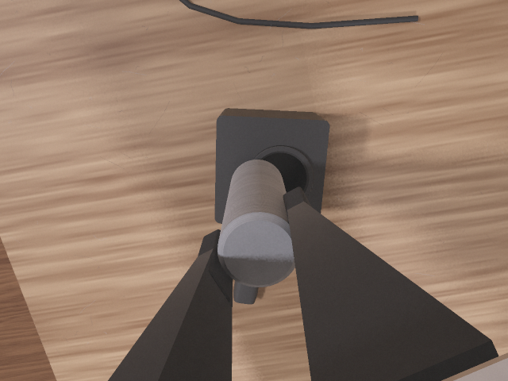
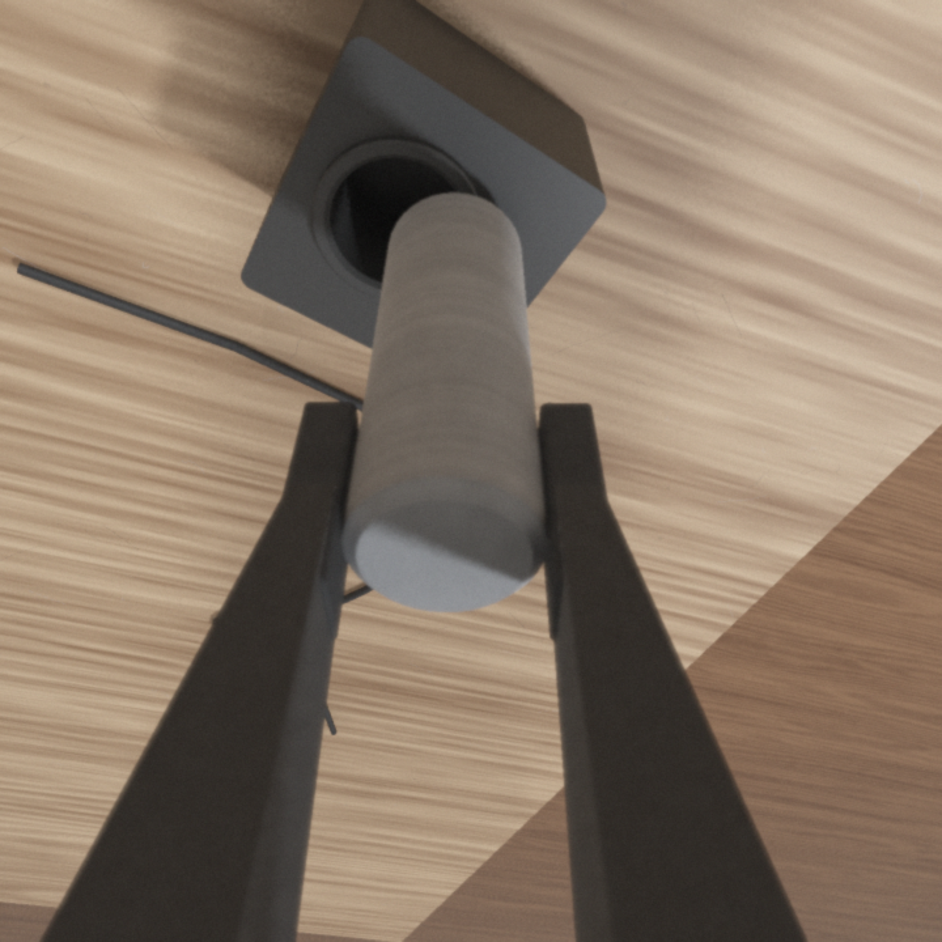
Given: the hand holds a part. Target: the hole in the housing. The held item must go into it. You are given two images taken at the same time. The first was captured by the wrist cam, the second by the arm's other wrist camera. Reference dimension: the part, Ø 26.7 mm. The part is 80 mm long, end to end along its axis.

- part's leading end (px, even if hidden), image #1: (257, 184)
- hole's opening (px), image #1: (280, 179)
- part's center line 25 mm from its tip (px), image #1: (257, 199)
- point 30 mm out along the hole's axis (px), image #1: (284, 197)
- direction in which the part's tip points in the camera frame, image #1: [0.00, -0.29, 0.96]
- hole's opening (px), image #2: (397, 228)
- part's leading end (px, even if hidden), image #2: (455, 252)
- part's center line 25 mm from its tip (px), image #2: (452, 321)
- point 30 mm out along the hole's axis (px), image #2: (385, 310)
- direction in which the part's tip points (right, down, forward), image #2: [0.00, -0.70, 0.71]
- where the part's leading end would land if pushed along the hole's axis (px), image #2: (455, 247)
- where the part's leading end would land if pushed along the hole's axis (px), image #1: (257, 183)

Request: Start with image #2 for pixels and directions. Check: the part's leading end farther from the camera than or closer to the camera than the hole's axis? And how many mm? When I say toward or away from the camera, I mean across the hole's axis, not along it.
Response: 2.8 mm farther

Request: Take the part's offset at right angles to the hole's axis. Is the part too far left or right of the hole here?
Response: right

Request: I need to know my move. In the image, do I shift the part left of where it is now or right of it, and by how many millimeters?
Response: Left of it, 11.9 mm
